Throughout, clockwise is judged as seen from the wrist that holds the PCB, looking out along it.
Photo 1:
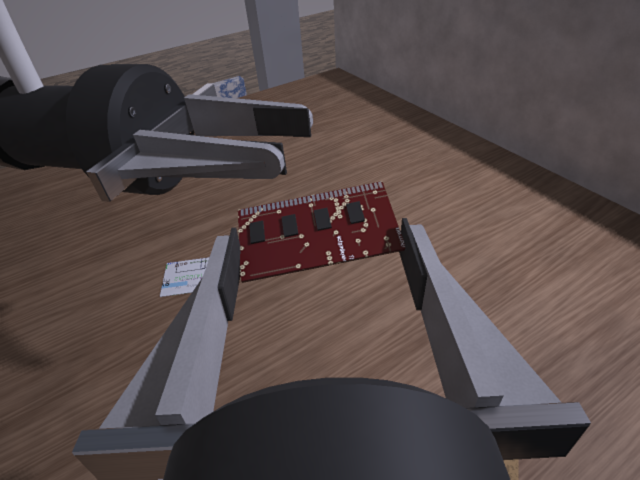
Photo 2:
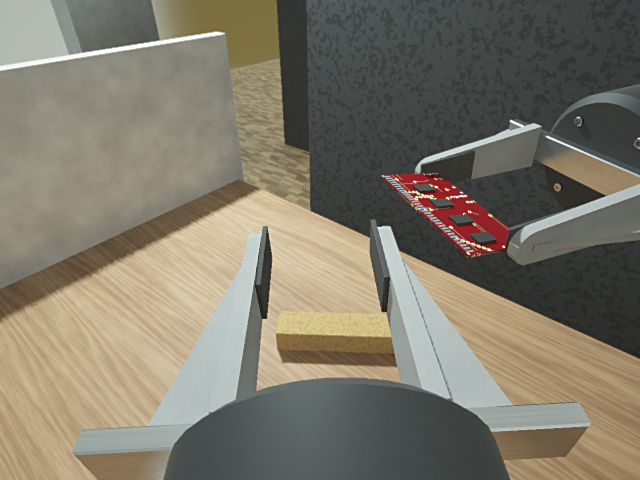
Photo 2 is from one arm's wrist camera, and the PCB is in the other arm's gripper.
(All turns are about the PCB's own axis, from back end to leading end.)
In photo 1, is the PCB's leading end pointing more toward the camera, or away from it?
away
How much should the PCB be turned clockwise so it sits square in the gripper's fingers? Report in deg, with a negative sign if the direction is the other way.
5
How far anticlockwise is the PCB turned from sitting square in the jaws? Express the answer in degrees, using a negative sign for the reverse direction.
5
